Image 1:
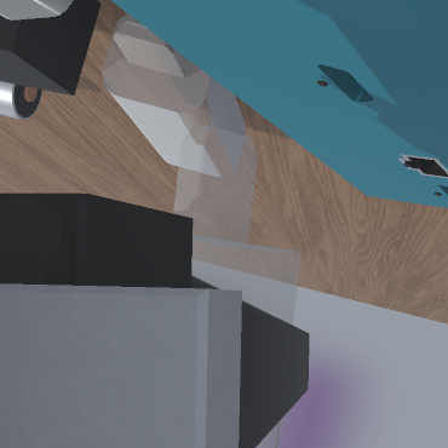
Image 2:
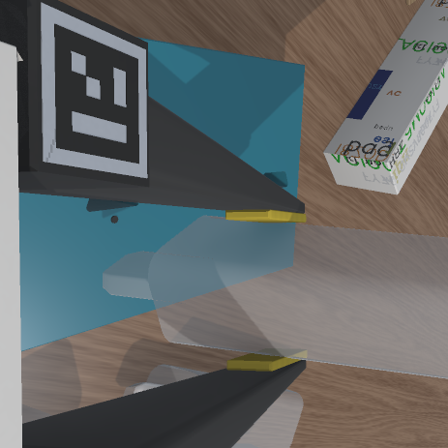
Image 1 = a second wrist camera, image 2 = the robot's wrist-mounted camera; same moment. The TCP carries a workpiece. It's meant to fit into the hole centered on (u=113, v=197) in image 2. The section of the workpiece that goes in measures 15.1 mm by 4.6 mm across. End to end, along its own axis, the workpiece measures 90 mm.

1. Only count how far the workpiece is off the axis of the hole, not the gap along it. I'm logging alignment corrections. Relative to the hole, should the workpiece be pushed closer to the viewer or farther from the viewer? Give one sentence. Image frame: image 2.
It should be pushed farther from the viewer.
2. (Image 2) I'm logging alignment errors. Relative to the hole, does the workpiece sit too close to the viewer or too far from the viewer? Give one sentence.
It sits too close to the viewer.
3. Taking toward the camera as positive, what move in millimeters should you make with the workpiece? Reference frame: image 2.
-9.5 mm
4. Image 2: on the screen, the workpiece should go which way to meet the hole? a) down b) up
b
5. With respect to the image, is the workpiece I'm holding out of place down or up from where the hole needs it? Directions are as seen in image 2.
down
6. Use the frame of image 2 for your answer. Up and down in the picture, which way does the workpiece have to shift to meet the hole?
Up
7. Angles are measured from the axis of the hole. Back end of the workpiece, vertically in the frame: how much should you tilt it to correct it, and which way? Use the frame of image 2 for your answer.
7°, down
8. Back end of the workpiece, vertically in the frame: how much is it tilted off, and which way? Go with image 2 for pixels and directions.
7°, up
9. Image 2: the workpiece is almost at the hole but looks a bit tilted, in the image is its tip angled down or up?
its tip is angled down.
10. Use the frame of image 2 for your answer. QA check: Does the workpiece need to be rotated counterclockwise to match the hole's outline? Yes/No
No
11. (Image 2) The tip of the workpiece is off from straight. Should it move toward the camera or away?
away
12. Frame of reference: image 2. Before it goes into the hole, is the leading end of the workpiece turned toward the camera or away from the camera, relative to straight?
toward
